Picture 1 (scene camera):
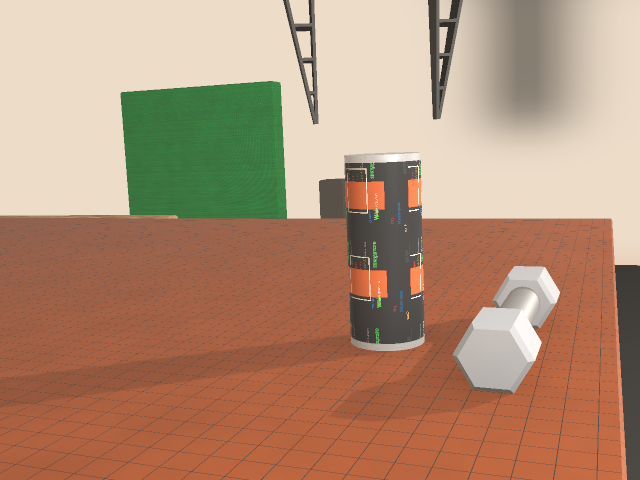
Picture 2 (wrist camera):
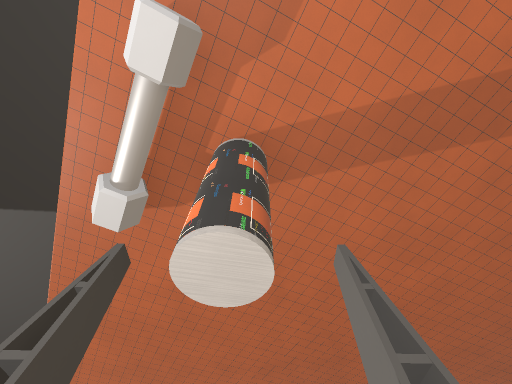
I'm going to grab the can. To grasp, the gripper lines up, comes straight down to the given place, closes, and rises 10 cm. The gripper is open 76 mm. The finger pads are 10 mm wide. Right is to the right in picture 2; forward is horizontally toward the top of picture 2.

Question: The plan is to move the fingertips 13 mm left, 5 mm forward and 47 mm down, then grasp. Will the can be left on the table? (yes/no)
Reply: yes

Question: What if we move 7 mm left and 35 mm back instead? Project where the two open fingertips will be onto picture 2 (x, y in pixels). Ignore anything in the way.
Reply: (131, 313) and (306, 315)
